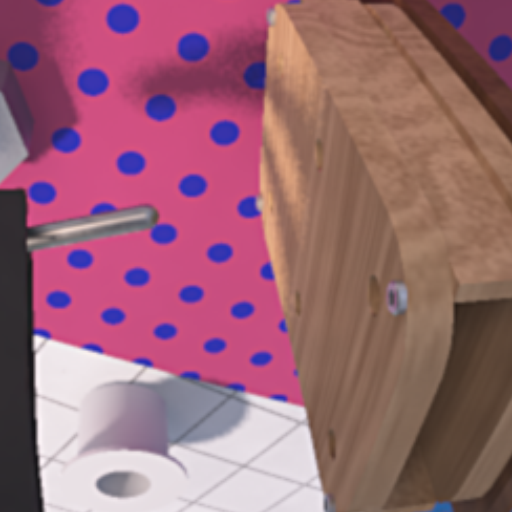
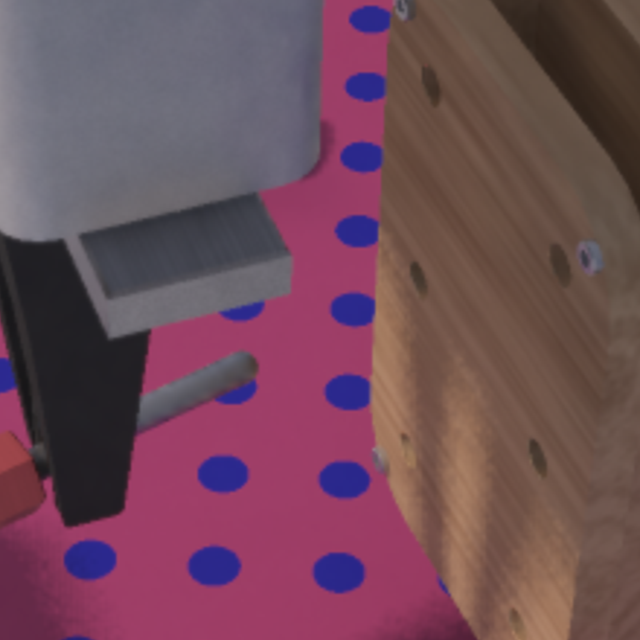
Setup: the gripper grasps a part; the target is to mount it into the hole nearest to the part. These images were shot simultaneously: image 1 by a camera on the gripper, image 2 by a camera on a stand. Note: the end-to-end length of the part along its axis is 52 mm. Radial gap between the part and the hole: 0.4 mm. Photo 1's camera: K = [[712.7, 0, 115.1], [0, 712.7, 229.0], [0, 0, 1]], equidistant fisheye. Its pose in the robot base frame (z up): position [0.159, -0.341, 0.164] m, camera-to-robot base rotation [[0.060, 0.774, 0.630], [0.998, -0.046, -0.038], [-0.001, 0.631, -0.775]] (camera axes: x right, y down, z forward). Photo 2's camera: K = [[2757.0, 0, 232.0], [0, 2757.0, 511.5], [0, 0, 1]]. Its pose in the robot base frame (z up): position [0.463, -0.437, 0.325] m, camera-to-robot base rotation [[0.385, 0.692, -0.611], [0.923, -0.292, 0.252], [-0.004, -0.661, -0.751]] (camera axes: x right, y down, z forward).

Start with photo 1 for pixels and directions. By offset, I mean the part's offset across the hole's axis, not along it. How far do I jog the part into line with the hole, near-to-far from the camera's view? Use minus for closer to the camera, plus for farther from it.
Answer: -2.2 mm

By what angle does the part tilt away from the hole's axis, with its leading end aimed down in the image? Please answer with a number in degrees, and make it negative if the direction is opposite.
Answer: -8

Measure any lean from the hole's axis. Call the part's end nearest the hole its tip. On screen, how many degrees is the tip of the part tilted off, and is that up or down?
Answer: 8°, up

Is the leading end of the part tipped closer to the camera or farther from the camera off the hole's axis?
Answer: Closer
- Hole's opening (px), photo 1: (318, 154)
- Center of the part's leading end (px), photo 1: (158, 214)
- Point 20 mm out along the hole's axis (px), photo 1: (201, 158)
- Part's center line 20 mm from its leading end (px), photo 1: (45, 236)
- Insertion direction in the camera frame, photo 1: [1.00, -0.05, -0.04]
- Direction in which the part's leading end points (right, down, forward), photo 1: [0.97, -0.18, -0.15]
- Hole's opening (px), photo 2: (418, 280)
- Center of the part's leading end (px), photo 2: (255, 361)
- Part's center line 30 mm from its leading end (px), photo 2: (56, 455)
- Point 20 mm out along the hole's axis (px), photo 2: (282, 321)
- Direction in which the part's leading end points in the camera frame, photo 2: [0.84, -0.41, 0.36]
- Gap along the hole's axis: 27.5 mm
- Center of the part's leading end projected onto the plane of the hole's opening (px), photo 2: (447, 303)
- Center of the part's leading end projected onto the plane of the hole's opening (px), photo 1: (318, 207)
